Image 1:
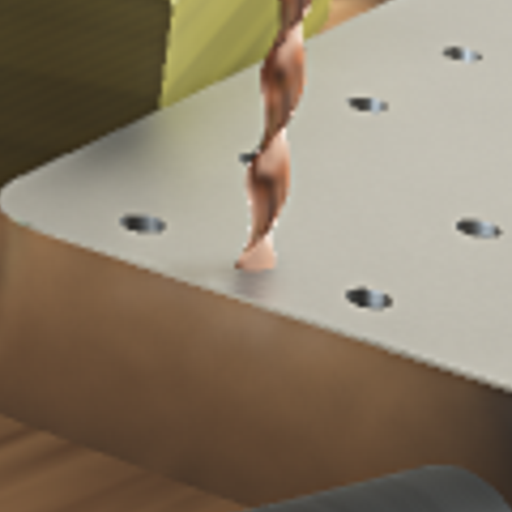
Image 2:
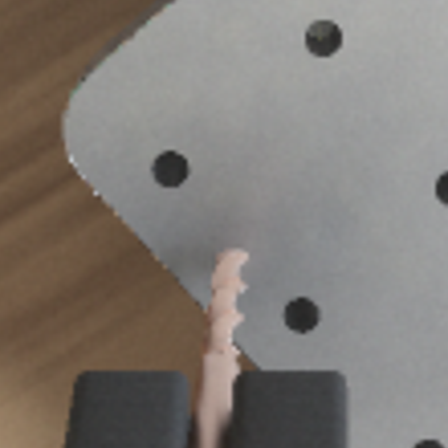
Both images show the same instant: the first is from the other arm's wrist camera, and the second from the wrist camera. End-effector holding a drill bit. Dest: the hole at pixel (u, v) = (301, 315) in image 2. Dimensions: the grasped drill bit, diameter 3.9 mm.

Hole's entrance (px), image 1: [369, 298]
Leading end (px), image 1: [255, 265]
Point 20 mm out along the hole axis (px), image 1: [405, 80]
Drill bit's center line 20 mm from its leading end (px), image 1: [285, 54]
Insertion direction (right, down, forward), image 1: [-0.10, 0.92, 0.38]
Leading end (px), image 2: [232, 257]
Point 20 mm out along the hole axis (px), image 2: [307, 371]
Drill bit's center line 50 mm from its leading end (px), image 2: [209, 442]
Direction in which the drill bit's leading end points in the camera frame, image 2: [0.00, -0.26, 0.97]
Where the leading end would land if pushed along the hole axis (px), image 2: [232, 257]
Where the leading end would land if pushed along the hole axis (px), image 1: [254, 268]
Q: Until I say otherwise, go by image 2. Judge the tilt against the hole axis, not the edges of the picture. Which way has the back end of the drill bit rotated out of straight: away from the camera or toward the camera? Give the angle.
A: Away from the camera, 4°
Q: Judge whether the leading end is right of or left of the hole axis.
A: Left
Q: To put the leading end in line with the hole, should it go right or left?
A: Right
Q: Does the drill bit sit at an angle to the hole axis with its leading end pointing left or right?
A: Right
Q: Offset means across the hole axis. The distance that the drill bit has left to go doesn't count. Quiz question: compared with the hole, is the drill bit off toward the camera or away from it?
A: Toward it
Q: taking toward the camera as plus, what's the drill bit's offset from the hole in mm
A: +7.2 mm
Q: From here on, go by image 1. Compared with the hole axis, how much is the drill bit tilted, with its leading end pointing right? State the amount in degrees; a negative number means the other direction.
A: 0
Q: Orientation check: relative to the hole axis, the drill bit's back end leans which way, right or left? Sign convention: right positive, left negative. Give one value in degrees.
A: 0
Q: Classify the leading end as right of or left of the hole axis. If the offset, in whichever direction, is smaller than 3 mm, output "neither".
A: Left
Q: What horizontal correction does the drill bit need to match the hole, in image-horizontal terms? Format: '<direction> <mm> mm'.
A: right 10.1 mm
